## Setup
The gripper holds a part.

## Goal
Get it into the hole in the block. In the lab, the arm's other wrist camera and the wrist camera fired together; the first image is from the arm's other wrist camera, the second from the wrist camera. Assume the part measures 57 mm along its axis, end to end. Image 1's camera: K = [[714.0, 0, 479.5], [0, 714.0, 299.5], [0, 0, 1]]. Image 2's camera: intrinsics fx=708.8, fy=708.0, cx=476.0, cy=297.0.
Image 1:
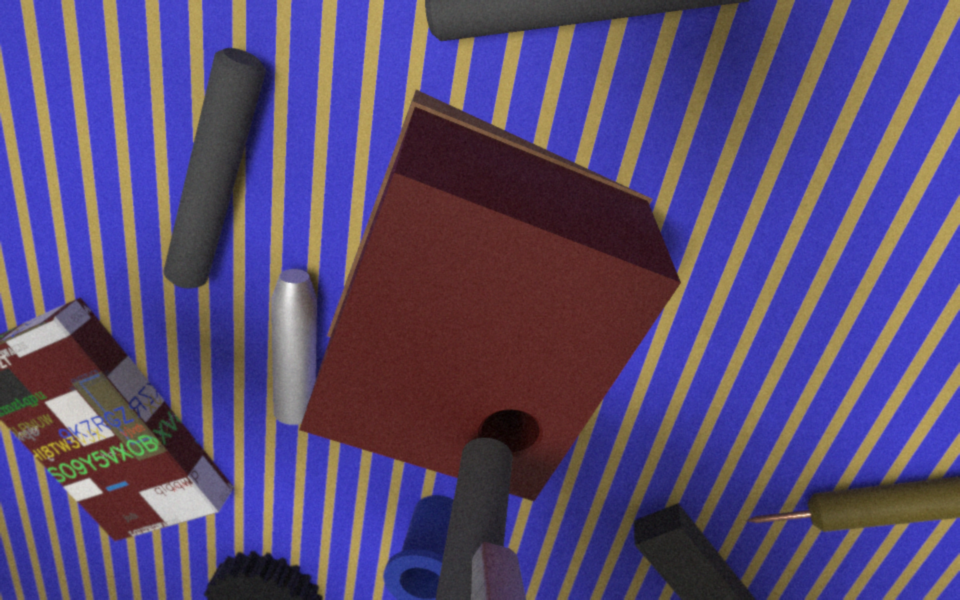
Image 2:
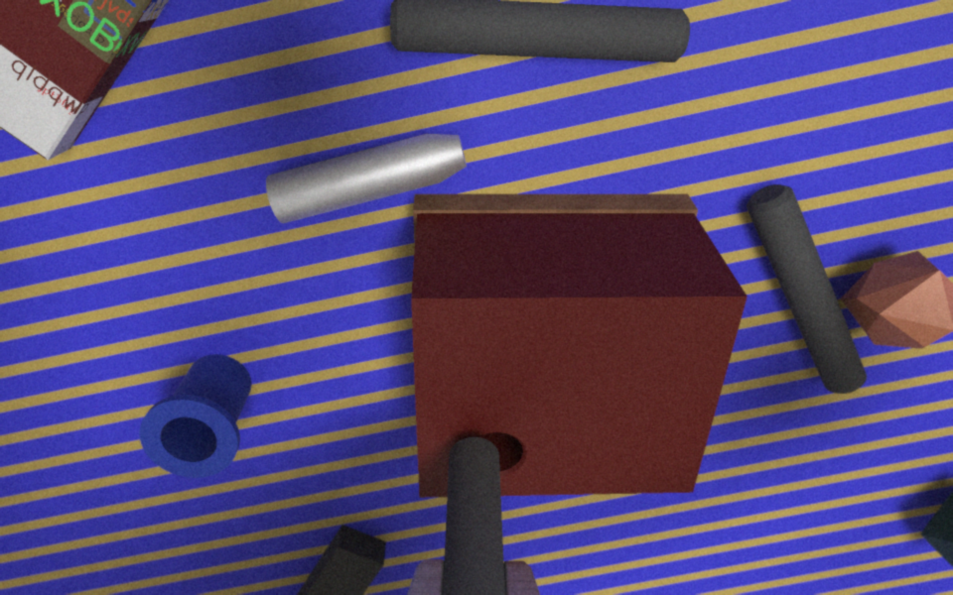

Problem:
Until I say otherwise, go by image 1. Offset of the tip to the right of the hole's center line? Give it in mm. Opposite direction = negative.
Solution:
-4

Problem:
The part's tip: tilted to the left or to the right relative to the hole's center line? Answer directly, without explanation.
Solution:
Right

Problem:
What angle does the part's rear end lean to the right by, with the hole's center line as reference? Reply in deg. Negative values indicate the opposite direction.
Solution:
-5

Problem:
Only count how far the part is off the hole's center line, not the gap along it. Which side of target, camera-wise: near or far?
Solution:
Far.

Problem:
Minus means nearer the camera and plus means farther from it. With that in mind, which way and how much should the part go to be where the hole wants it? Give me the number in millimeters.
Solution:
-3 mm
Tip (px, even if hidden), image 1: (487, 451)
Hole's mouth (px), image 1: (510, 433)
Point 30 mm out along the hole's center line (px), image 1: (512, 562)
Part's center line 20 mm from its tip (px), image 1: (476, 533)
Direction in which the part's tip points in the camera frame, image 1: [0.11, -0.55, 0.83]
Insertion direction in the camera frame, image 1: [0.02, -0.55, 0.84]
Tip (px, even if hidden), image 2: (474, 452)
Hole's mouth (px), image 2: (495, 455)
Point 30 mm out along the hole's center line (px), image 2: (506, 584)
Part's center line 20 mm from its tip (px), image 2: (474, 528)
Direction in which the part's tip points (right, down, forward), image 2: [0.00, -0.49, 0.87]
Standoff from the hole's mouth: 2 mm
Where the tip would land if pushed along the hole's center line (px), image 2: (473, 445)
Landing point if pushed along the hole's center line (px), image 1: (488, 444)

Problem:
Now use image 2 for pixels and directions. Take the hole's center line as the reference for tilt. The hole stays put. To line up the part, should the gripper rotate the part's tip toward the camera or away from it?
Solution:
Rotate the tip 5° toward the camera.

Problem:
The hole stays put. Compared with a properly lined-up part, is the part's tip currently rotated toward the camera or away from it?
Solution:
The tip is rotated 5° away from the camera.
